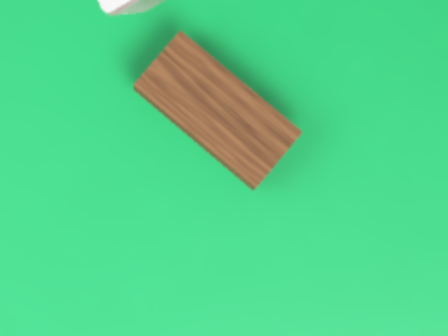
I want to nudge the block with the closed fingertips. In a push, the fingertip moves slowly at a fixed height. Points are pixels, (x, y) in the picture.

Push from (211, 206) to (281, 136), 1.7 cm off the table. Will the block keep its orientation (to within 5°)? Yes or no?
No
